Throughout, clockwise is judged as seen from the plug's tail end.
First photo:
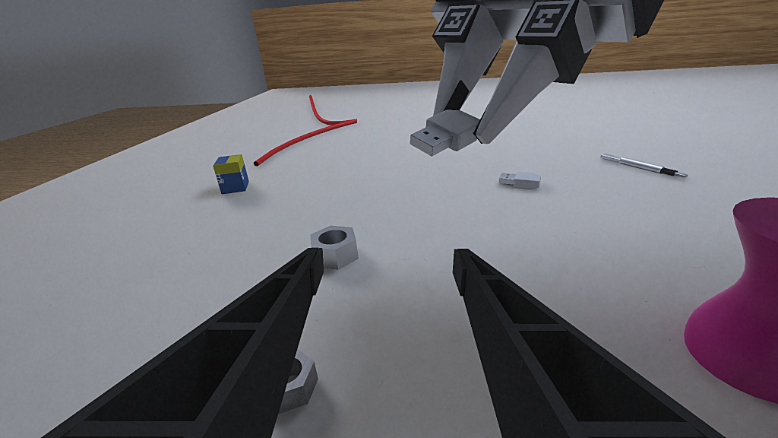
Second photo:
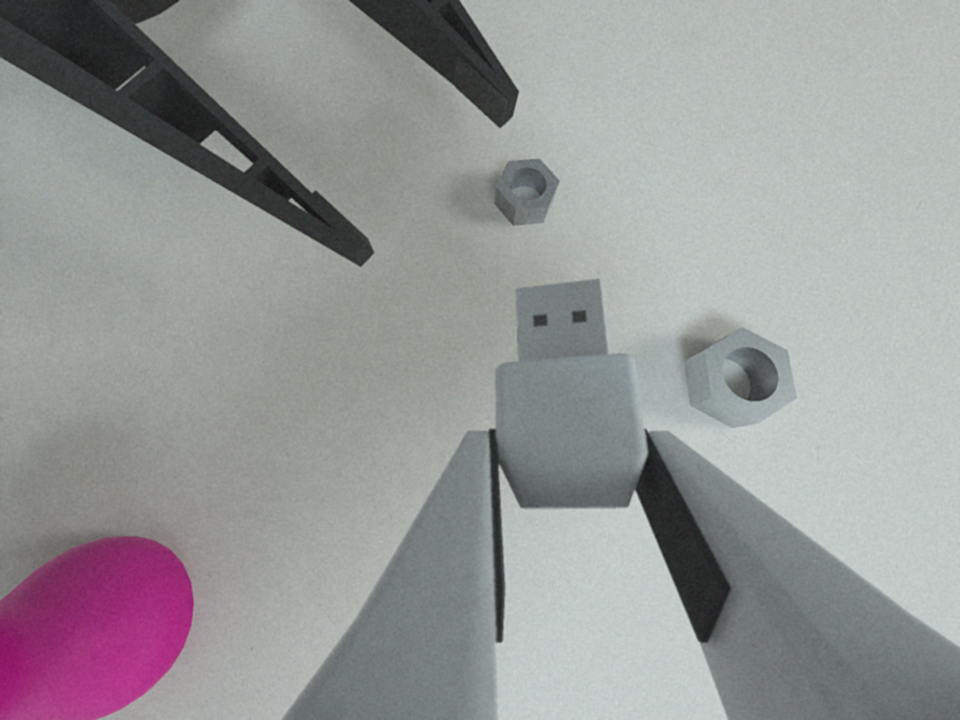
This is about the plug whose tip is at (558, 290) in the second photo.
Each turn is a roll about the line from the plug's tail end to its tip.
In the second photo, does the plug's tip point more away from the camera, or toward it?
Away
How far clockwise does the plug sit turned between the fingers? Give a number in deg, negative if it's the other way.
-13
